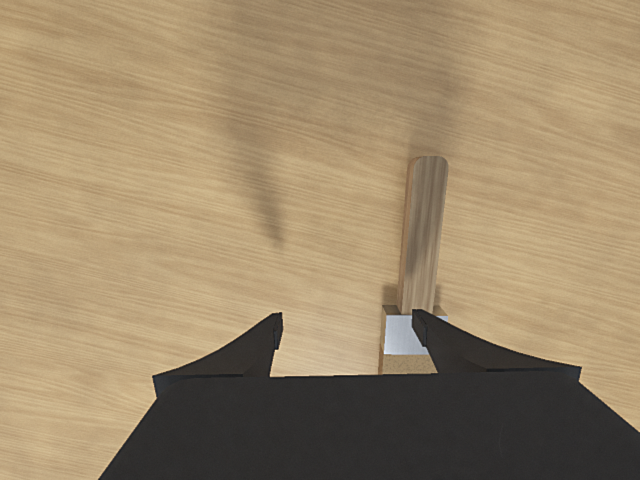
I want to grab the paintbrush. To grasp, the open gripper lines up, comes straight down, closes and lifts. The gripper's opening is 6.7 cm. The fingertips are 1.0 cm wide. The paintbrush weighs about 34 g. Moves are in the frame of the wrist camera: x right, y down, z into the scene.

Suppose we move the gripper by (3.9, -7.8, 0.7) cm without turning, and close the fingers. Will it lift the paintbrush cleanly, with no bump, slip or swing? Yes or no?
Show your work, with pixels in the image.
Open fingertips: (356, 173) and (479, 169)
Their height above the table: 0.4 cm
Way in: clear.
The fingers overlap it by 0.8 cm from their tips.
Width at the pads: 1.7 cm
Once gripped, the pads press on it head-on.
Weight: about 34 g
Center of mass: (413, 312), 8.3 cm horizontally from the middle of where it's gripped
The pads can hold that.
Answer: Yes

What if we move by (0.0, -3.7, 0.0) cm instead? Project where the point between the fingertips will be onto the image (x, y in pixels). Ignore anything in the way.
(347, 249)

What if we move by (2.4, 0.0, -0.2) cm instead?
(393, 320)

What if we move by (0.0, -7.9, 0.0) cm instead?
(347, 167)
